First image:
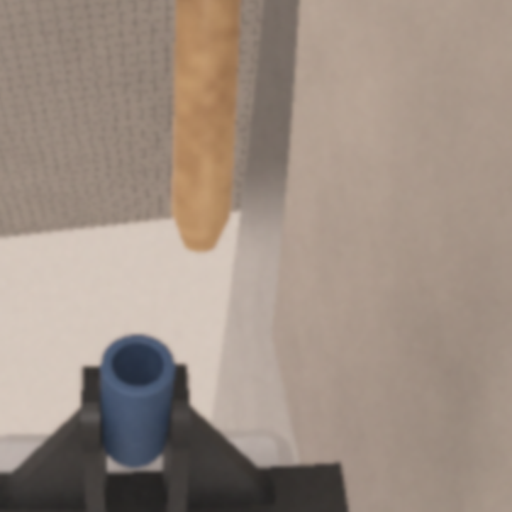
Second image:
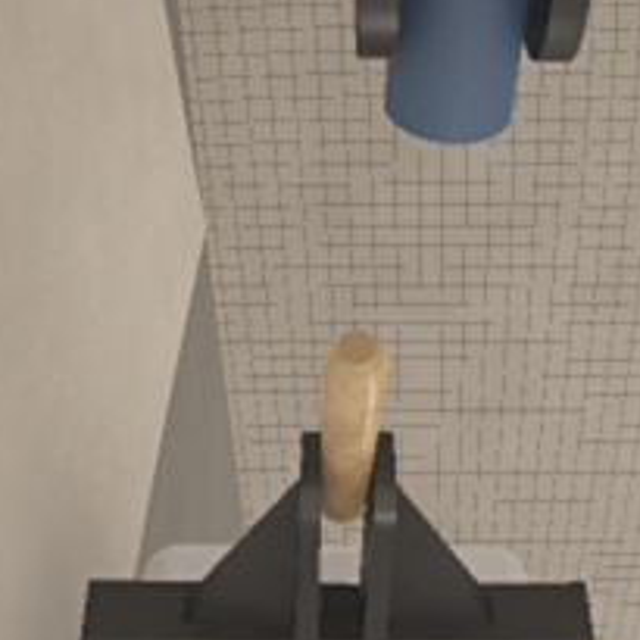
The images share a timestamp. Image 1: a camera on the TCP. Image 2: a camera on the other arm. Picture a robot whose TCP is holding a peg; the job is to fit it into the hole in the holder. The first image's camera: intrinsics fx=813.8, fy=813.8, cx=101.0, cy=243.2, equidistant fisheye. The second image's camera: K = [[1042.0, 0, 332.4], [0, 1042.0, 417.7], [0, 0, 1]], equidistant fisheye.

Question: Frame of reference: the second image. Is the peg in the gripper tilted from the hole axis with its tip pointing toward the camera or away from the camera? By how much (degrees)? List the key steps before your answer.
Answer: Tip at (357, 347)
50 mm back along its center line: (344, 479)
If it were straight, that would be at (342, 591)
The difference has a component of 98.7 px away from the camera
At about 5.57 px/mm, that's 98.7 / 5.57 = 17.7 mm
Its back end leans asin(17.7 / 50) = 21° that way, so its tip points toward the camera
So: toward, 21 degrees

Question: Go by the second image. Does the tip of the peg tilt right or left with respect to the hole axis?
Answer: right

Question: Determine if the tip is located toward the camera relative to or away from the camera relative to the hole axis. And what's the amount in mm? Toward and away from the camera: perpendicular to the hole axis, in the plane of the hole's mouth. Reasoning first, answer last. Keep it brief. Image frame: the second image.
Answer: The second image: tip at (357, 347), hole at (447, 111)
The first image: tip at (199, 244), hole at (138, 363)
Let g be the gap along the axis, d the offset away from the second image's camera, and s the offset to the right in the second image
s ≈ -6.8 mm
In the second image it looks 25.9 mm out along the axis: 0.85 g - 0.53 d - 0.02 s = 25.9
In the first image it looks 15.2 mm out along the axis: 0.55 g + 0.82 d - 0.14 s = 15.2
Solving: g = 29.0 mm, d = -2.1 mm
So: toward, 2.1 mm

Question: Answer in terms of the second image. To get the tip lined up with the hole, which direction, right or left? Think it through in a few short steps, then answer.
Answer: Tip at (357, 347), hole at (447, 111)
Gap along the axis ≈ 29.1 mm
Pushed straight in, it lands at (370, 117)
Its miss has a component of 76.4 px left
Scale that way ≈ 11.27 px/mm
Offset = 76.4 / 11.27 = 6.8 mm
So: right
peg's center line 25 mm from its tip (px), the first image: (206, 49)
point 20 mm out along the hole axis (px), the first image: (142, 281)
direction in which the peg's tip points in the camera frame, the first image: [0.02, 0.89, 0.46]
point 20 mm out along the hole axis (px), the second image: (428, 276)
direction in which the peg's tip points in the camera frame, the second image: [0.02, -0.34, -0.94]
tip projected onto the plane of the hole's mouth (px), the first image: (183, 369)

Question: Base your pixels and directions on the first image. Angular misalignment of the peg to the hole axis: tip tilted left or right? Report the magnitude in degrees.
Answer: right, 3 degrees

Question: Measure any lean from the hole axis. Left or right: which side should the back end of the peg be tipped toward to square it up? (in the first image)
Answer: Right
